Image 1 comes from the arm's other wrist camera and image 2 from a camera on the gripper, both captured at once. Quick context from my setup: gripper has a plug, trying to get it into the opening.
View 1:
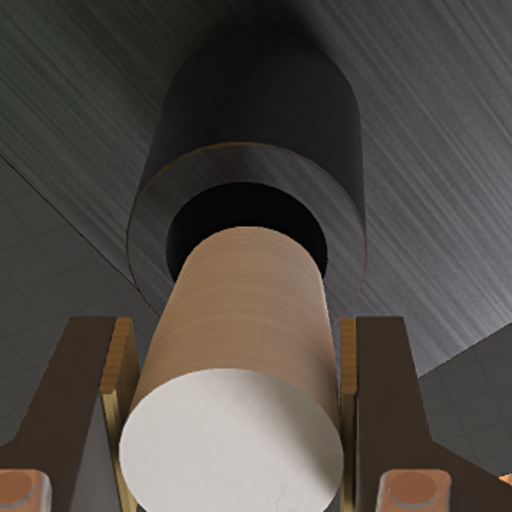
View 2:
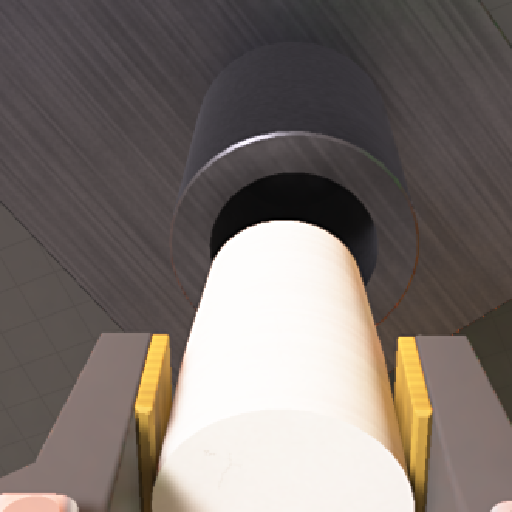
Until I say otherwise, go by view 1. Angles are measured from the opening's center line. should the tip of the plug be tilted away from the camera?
no
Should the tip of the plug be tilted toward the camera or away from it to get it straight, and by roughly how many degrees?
Toward the camera, 3°
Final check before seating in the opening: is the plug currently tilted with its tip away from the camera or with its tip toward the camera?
It is tilted with its tip 3° away from the camera.
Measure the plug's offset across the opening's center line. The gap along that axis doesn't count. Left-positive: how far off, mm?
-1.3 mm
